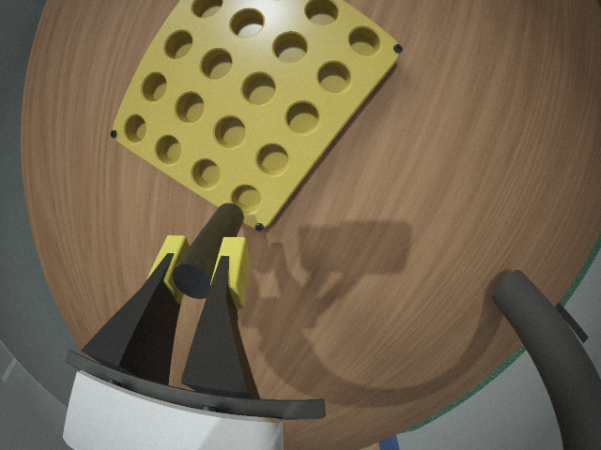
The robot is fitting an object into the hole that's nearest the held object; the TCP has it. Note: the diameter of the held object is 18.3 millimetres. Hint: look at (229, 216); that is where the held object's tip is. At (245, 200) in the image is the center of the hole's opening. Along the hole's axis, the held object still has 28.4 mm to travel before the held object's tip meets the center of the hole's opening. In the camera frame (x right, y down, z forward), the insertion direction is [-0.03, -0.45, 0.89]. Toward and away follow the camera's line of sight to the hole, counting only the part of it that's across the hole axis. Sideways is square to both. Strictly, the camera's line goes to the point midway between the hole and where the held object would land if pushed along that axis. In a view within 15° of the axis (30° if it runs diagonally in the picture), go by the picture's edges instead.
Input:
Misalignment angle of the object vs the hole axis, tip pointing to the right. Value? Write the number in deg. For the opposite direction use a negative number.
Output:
1

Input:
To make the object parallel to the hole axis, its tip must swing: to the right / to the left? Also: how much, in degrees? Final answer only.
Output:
left, 1°

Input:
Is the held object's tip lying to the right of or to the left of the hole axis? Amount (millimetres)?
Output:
left, 4.3 mm

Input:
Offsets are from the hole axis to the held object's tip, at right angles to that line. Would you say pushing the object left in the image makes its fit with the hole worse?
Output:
Yes

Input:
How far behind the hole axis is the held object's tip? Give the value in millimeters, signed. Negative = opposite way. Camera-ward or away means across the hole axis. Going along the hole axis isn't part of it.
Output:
2.8

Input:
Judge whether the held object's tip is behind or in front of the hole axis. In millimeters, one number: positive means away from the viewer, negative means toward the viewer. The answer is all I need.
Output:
2.8

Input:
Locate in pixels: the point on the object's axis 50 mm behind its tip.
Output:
(202, 263)

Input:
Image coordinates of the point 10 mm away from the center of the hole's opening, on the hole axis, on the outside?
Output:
(243, 205)

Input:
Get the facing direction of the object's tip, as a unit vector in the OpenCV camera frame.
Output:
[-0.01, -0.45, 0.89]

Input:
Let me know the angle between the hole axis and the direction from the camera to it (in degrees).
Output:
23°
